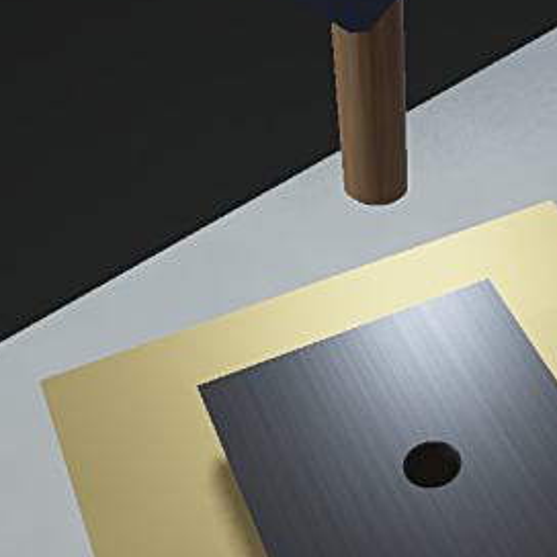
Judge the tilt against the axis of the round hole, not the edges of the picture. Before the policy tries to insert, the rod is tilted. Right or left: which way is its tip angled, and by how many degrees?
Left, 8 degrees

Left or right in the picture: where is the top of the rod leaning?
Right

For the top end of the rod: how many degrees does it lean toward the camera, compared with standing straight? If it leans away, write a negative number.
-7°
